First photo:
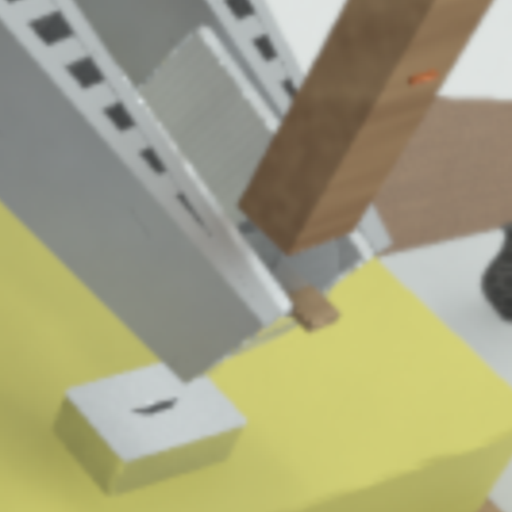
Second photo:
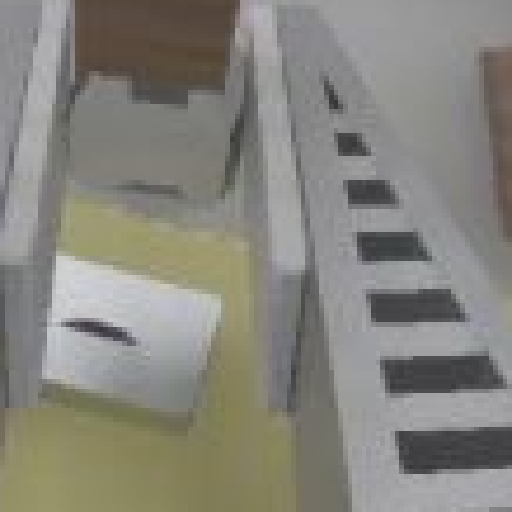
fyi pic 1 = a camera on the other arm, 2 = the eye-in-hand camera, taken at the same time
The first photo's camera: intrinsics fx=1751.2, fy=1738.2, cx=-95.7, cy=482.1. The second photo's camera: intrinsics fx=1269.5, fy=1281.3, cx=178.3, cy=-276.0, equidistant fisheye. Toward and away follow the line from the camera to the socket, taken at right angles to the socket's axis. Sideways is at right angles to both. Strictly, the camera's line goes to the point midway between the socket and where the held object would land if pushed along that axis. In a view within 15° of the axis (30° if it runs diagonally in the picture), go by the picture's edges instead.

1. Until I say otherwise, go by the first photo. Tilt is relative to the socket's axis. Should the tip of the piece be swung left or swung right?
It should be swung right.
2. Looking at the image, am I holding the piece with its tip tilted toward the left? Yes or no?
Yes
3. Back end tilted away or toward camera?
toward
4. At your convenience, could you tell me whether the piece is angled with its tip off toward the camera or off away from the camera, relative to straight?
Away
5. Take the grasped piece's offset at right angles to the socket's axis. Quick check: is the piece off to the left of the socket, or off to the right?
It's off to the right.
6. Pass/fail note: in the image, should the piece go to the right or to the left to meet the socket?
To the left
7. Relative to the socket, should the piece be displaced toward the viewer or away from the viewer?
Away from the viewer
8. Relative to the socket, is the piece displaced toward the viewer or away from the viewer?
Toward the viewer
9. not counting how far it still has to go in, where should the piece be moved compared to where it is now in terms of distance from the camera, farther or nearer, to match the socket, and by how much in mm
farther, 7.0 mm
